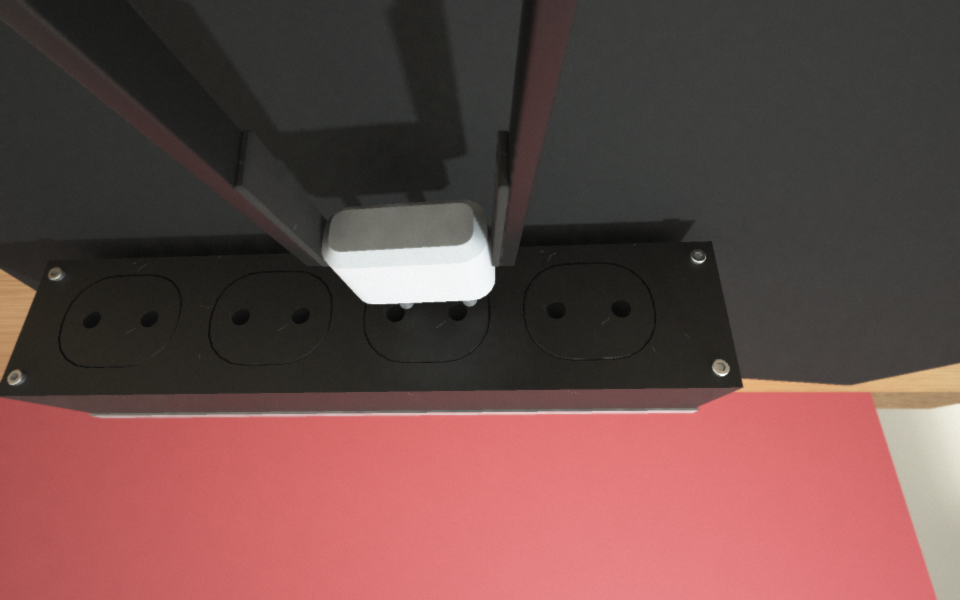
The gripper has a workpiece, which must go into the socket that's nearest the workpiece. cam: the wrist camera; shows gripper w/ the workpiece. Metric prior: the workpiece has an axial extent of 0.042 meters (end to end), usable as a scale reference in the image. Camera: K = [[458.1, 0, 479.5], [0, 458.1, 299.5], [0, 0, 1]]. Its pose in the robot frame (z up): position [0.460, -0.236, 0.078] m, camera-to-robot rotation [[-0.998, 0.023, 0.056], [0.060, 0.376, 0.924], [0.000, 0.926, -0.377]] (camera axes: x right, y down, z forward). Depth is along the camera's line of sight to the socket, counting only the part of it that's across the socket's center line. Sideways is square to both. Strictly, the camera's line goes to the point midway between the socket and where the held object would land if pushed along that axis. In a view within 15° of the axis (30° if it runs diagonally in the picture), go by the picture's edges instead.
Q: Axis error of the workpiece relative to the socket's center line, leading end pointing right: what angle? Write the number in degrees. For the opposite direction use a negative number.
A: 2.6
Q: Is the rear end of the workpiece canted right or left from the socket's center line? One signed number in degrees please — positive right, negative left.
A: -2.6
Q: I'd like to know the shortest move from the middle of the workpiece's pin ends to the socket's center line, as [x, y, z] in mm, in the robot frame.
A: [4.1, 0.0, 2.3]
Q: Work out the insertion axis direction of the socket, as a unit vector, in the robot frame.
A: [0.00, 1.00, 0.00]
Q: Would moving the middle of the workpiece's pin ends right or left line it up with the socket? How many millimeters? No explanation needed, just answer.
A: left, 4.7 mm
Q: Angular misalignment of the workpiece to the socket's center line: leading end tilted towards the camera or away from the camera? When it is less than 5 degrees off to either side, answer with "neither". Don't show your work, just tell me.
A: neither
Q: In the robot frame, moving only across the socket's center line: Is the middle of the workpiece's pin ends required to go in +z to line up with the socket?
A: yes
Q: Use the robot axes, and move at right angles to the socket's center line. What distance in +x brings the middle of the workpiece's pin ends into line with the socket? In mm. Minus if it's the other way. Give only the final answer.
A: 4.1
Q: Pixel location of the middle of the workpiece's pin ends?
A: (438, 301)
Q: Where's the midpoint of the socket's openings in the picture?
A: (426, 312)
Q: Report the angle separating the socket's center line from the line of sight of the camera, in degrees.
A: 22.9 degrees
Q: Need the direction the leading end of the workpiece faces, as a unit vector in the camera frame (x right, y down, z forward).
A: [0.11, 0.38, 0.92]
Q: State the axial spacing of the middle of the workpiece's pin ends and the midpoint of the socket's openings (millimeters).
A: 3.1 mm
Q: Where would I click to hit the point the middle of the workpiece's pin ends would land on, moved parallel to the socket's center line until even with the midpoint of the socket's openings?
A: (440, 305)
